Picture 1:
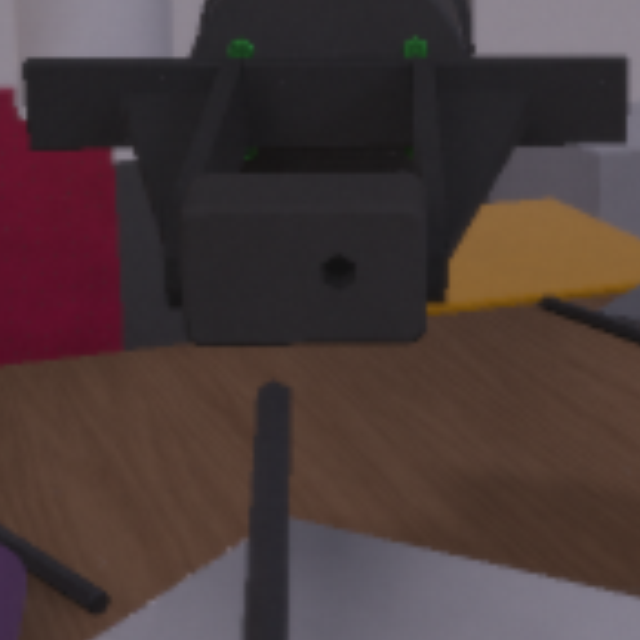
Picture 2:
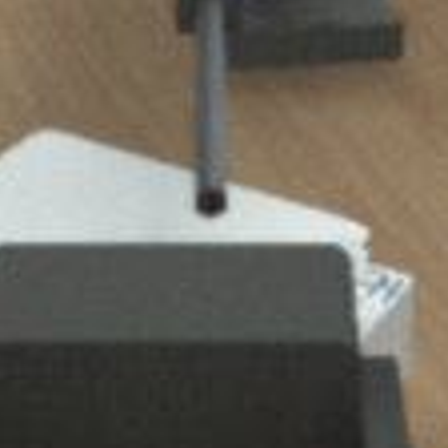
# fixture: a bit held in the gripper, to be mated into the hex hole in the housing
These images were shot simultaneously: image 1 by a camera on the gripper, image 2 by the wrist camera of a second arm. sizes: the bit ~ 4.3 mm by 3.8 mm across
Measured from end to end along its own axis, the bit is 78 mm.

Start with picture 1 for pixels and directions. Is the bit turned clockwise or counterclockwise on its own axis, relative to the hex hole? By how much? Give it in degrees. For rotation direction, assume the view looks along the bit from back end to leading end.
0.0°
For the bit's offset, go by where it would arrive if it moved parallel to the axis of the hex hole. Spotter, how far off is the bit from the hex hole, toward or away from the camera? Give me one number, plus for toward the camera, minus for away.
-5.1 mm
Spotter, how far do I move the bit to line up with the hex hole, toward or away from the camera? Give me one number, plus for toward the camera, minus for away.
+5.1 mm
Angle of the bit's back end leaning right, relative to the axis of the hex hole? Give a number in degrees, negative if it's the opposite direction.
2.8
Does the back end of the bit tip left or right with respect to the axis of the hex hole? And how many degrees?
right, 2.8°
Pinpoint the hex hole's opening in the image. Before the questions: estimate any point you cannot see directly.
[338, 272]
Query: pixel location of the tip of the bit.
[274, 396]
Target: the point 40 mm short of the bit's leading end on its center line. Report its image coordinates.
[267, 577]
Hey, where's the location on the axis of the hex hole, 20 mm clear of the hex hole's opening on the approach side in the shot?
[334, 326]
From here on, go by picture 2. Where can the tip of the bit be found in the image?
[210, 204]
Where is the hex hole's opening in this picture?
[118, 327]
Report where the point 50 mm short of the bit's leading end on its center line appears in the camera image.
[209, 40]
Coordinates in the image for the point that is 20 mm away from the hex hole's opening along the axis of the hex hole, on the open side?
[139, 217]
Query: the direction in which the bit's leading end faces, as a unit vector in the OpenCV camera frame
[0.05, 0.31, -0.95]
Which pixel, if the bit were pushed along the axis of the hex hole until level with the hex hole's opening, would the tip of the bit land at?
[194, 369]
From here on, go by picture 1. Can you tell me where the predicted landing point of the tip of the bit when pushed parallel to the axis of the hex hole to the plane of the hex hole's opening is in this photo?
[288, 303]
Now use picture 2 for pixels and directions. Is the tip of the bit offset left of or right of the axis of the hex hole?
right
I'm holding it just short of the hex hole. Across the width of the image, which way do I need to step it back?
To the left.
